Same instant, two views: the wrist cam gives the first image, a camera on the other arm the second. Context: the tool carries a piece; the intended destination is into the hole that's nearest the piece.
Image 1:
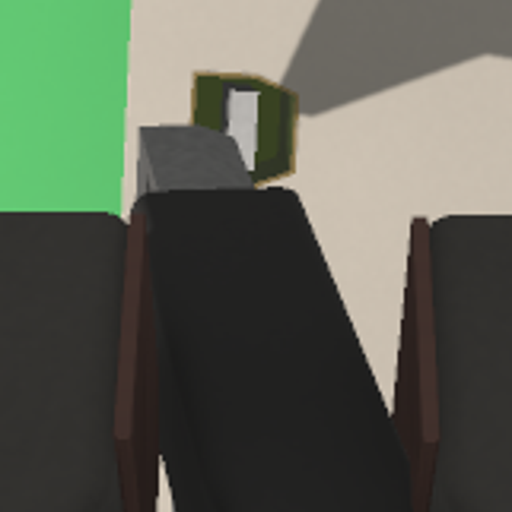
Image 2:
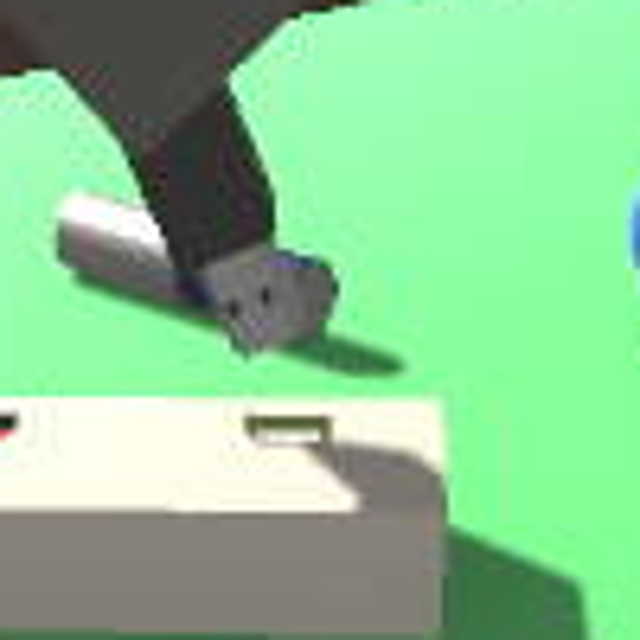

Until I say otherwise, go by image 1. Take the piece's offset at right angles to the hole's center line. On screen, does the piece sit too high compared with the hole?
No

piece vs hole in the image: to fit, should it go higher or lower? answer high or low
high

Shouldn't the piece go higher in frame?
Yes

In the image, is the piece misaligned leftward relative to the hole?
Yes

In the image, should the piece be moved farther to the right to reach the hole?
Yes

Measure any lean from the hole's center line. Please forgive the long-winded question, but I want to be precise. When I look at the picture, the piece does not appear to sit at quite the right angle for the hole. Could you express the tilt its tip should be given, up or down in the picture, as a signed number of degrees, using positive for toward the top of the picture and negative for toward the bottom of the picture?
-23°

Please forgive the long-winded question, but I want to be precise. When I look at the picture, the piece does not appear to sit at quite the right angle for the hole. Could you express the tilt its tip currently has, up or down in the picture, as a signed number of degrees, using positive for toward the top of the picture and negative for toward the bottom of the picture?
+23°

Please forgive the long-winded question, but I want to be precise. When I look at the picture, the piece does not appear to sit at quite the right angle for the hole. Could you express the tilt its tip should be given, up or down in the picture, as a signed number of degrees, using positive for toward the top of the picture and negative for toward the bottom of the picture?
-23°

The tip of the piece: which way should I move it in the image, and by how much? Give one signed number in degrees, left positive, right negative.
-7°
